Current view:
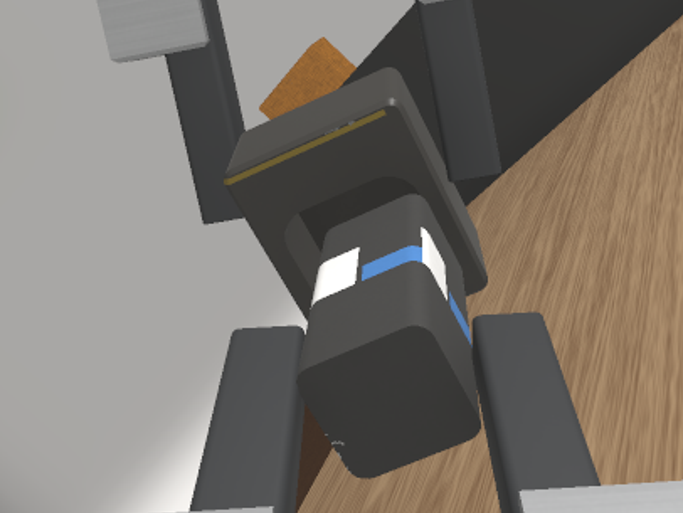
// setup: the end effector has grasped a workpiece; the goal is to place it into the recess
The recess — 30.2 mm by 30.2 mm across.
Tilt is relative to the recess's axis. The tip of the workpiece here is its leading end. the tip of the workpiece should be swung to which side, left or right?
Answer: left

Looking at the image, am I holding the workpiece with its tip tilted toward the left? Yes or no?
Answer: No

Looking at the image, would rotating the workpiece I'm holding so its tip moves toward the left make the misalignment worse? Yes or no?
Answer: No

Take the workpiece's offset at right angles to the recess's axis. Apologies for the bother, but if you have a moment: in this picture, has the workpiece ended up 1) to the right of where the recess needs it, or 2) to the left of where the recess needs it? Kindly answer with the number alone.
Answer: 1

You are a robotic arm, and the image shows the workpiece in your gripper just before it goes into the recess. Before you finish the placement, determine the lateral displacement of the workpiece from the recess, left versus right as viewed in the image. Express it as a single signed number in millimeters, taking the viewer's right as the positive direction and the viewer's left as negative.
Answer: +4.9 mm

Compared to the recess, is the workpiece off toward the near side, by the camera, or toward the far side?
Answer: Toward the near side, 3.4 mm.

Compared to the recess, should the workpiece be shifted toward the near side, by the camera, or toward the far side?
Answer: Toward the far side, 3.4 mm.

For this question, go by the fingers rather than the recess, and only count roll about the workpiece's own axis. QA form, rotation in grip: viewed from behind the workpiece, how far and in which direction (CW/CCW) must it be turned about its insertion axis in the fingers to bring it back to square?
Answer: 24° CW

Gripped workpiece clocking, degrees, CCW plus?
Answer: +24°

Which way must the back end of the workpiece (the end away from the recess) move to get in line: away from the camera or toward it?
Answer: Away from the camera

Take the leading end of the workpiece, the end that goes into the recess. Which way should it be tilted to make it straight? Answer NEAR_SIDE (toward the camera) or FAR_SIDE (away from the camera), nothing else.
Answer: NEAR_SIDE
